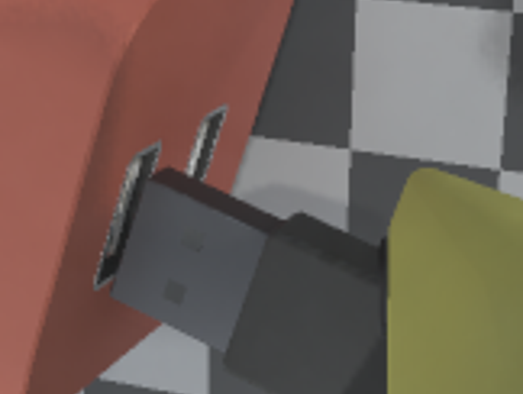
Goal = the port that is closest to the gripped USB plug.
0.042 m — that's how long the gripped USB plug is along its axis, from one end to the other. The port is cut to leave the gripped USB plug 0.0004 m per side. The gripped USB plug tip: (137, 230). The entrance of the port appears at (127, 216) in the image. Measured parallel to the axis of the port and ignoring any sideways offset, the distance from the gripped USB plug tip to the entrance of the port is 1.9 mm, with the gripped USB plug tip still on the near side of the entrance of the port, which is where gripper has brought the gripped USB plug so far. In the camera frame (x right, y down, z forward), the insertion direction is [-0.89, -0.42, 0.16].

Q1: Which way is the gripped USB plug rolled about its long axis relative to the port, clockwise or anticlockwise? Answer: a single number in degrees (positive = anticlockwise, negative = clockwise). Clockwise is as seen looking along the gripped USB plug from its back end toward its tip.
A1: -2.2

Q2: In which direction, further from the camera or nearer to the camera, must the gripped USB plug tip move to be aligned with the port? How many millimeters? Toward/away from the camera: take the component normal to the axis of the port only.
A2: 1 mm further

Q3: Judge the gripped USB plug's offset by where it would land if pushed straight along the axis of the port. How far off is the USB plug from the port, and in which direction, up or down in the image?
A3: 1 mm down

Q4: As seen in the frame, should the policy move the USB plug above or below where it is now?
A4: Above

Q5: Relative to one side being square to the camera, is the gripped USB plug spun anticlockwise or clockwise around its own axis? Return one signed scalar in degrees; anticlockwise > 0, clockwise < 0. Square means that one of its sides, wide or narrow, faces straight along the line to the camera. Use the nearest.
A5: 26.0

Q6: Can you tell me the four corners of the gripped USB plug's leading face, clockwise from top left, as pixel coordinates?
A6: (145, 176), (168, 164), (130, 281), (107, 297)

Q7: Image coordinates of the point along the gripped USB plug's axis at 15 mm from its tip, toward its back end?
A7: (289, 304)

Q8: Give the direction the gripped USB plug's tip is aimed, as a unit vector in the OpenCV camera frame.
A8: [-0.89, -0.42, 0.16]

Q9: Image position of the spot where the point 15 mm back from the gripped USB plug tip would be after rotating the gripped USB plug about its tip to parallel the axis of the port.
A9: (289, 304)

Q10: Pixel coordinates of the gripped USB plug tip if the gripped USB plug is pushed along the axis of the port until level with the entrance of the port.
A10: (118, 221)
